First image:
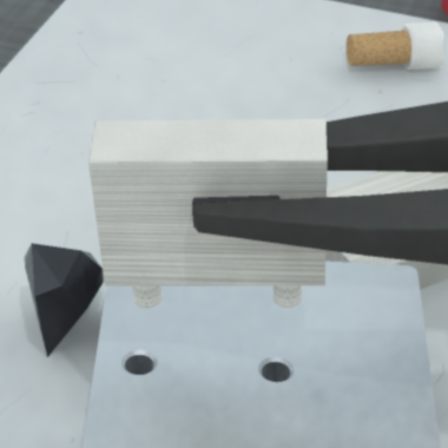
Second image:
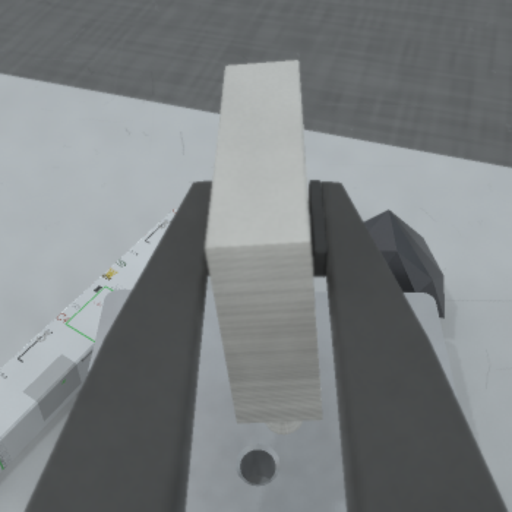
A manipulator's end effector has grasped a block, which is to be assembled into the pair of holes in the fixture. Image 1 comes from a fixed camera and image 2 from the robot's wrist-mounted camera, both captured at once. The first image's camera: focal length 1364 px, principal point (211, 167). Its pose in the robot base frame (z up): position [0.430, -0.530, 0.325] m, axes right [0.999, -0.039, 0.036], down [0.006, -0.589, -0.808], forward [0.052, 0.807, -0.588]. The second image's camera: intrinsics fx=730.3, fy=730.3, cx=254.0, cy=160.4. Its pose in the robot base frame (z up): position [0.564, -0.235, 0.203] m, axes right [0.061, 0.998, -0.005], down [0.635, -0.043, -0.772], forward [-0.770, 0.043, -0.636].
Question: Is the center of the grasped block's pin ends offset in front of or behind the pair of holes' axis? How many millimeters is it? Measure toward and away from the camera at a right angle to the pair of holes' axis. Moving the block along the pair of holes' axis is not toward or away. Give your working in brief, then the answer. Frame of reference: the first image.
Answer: The first image: bottom at (217, 298), pair of holes at (207, 365)
The second image: bottom at (283, 346), pair of holes at (258, 390)
Let g be the gap along the axis, d the offset away from the first image's camera, and s the offset to the right in the first image
s ≈ 2.0 mm
In the first image it looks 20.2 mm out along the axis: 0.72 g + 0.7 d = 20.2
In the second image it looks 6.1 mm across the axis (right is positive): 1.0 d - 0.01 s = 6.1
Solving: g = 22.1 mm, d = 6.1 mm
So: Behind, 6.1 mm
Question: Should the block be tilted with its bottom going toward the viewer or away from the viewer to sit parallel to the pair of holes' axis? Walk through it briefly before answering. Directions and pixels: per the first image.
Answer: If it were straight, the block would be seen about 49° from end-on
It's seen about 43° from end-on
Its top leans 49 - 43 = 6° toward the viewer, so its bottom points away from the viewer
So: Toward
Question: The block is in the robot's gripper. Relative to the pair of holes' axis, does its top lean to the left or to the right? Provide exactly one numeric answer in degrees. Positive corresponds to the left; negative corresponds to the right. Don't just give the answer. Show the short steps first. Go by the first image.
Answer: Bottom at (217, 298)
50 mm back along its center line: (210, 174)
If it were straight, that would be at (224, 164)
The difference has a component of 13.5 px to the left
At about 3.59 px/mm, that's 13.5 / 3.59 = 3.8 mm
Its top leans asin(3.8 / 50) = 4° that way, so its bottom points to the right
So: 4
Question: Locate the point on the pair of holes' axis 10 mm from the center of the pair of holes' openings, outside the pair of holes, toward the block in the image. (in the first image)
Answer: (208, 342)
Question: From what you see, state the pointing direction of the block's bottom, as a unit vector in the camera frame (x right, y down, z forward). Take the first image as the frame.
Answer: [0.04, 0.75, 0.66]
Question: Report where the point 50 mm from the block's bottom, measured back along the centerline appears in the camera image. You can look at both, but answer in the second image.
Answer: (265, 186)
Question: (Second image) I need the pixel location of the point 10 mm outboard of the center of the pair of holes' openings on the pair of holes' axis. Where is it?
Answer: (258, 368)
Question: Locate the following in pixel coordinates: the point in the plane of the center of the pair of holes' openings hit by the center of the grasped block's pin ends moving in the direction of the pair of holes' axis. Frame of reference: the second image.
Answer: (281, 396)
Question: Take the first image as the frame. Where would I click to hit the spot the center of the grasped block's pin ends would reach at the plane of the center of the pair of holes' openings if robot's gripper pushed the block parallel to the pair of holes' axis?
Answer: (214, 352)
